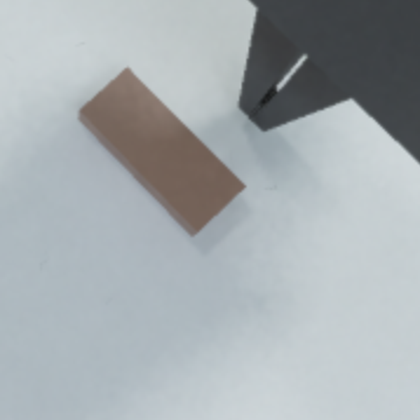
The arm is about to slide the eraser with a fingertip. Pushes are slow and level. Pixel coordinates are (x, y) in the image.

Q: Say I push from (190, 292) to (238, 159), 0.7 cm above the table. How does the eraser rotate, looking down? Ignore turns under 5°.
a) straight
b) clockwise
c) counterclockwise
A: c

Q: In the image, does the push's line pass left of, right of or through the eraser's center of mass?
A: Right of it

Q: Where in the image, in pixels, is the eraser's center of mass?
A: (159, 151)

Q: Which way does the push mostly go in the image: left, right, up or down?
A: up
